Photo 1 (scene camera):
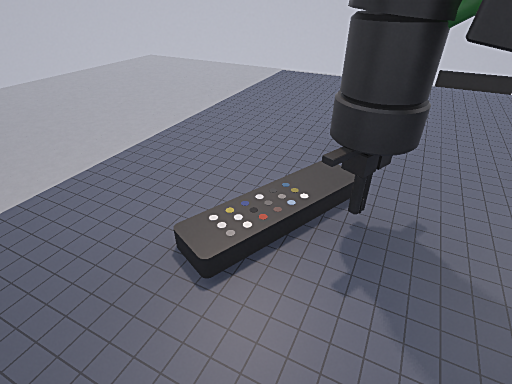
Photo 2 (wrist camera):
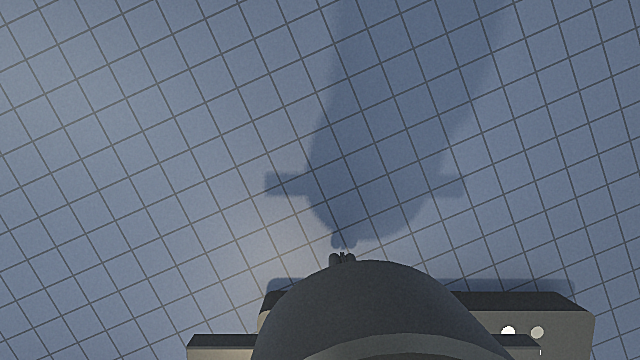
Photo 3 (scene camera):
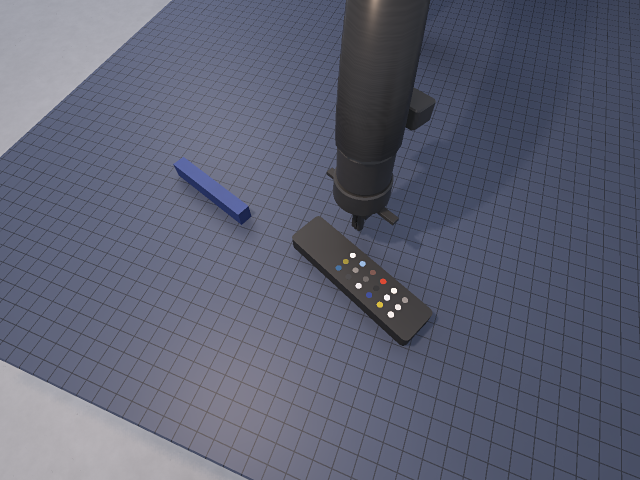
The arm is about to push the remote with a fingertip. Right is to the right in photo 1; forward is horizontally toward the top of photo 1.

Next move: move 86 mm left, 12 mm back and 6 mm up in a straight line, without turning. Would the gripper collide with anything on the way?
Yes.
